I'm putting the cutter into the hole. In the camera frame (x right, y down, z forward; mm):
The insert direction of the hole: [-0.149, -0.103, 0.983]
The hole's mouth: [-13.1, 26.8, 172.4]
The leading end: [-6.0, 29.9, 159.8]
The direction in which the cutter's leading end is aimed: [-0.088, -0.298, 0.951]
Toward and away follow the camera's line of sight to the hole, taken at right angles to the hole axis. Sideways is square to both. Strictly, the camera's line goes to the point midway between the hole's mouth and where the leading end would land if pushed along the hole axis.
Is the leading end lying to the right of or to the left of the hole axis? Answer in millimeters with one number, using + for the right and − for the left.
4.3
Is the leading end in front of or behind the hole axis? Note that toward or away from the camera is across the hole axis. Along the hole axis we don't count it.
Behind
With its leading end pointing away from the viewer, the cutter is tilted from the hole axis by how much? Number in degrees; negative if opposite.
-10
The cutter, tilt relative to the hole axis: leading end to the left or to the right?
Right
